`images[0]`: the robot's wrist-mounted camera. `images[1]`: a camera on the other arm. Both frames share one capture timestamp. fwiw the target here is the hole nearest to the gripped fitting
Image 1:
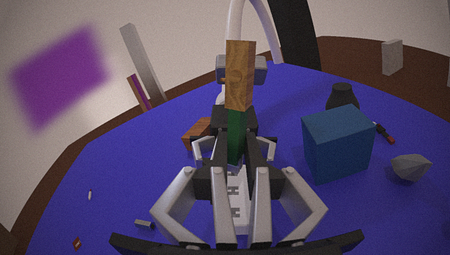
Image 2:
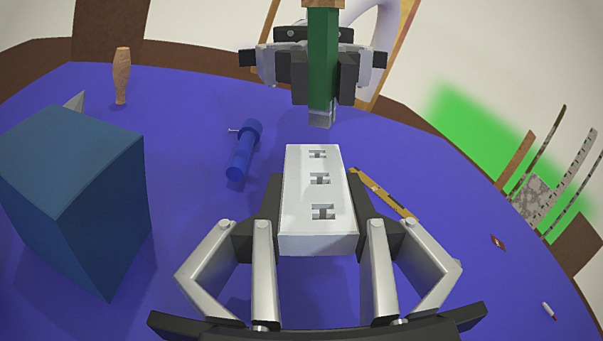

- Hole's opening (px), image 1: (233, 190)
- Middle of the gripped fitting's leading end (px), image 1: (234, 168)
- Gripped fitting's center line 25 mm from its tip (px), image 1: (236, 141)
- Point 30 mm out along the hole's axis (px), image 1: (234, 165)
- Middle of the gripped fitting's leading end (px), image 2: (322, 123)
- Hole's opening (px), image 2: (319, 177)
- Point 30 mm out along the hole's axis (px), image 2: (322, 124)
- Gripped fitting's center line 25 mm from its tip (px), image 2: (323, 70)
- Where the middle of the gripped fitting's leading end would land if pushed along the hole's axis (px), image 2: (319, 174)
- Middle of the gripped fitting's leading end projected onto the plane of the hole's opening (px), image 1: (233, 193)
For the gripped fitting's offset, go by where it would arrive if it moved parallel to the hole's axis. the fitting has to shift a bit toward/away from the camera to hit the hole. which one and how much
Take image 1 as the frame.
away, 3 mm
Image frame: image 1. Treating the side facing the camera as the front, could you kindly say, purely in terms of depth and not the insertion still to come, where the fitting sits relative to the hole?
In front of it
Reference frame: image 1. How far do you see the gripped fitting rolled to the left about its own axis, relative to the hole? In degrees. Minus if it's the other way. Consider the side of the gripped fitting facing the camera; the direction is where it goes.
+24
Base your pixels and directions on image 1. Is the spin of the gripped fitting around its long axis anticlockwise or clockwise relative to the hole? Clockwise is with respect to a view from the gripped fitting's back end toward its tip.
Clockwise
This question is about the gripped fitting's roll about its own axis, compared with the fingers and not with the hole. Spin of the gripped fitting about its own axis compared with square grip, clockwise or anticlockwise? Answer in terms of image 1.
Clockwise
